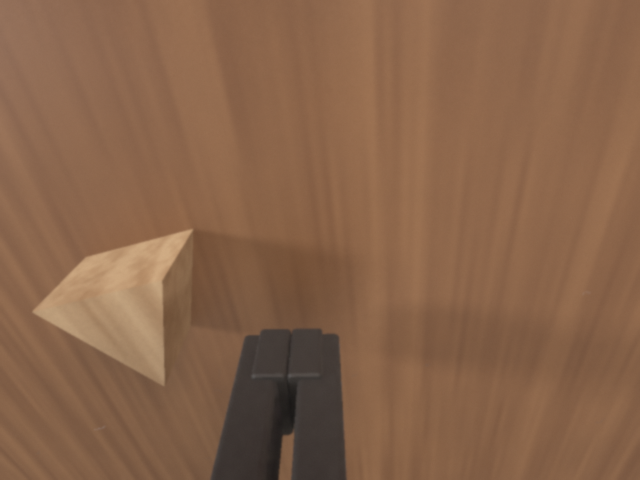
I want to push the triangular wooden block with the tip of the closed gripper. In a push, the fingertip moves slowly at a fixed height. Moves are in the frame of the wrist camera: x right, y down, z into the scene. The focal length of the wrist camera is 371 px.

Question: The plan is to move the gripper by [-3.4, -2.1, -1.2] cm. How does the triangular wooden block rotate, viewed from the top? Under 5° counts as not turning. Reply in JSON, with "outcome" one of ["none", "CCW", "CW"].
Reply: {"outcome": "CCW"}
